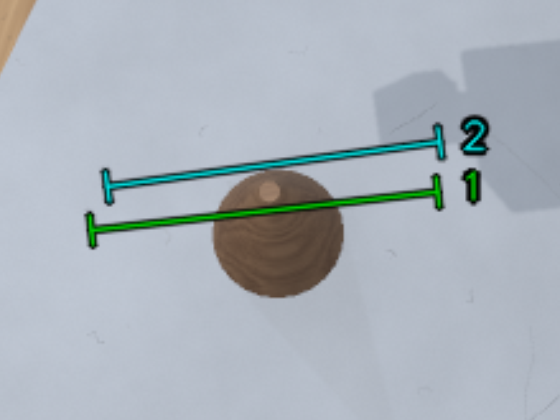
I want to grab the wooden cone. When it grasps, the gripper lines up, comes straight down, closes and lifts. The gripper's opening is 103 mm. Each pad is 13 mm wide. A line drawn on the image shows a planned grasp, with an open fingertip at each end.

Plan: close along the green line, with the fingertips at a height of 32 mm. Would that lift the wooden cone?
Yes.
